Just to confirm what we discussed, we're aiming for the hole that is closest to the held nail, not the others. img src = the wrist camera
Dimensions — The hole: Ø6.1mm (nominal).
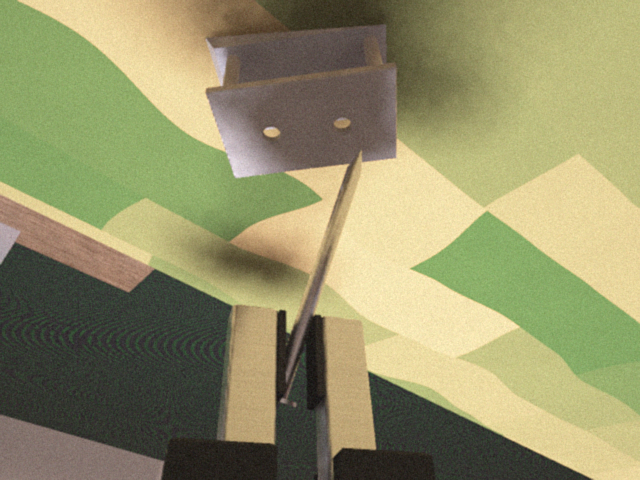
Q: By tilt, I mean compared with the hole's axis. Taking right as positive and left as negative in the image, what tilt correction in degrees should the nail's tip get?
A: -22.9°
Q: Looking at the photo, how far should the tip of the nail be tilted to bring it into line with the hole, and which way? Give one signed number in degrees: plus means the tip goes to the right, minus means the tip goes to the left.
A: -22.9°
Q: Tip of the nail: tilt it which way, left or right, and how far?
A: 22.9° to the left
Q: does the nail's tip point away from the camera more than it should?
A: no
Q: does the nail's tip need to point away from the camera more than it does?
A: yes
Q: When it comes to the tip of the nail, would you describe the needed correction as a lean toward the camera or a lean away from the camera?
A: Away
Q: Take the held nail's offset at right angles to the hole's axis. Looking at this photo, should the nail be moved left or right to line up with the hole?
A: It should be moved left.
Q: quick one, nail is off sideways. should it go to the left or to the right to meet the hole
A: to the left
